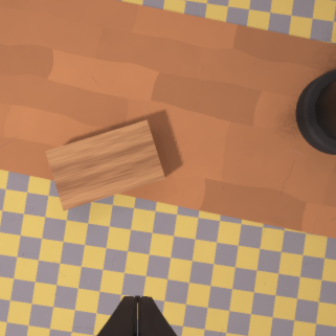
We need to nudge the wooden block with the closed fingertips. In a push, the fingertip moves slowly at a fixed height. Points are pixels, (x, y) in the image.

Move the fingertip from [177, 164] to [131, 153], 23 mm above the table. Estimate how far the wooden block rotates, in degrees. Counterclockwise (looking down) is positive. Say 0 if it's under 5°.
9
